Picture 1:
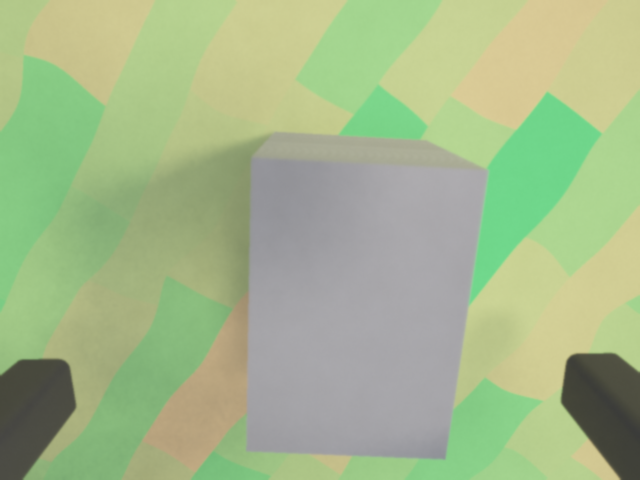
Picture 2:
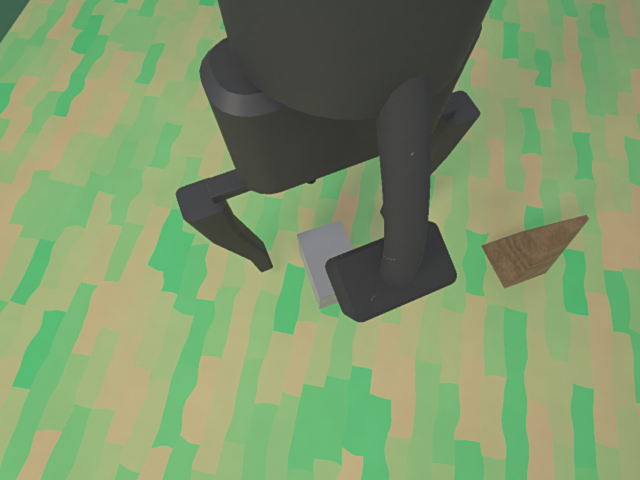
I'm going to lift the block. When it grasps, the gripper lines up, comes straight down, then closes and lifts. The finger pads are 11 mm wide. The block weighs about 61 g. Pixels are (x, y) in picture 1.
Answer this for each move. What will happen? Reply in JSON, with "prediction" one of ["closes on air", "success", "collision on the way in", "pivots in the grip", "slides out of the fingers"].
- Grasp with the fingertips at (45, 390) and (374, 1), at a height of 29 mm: {"prediction": "slides out of the fingers"}
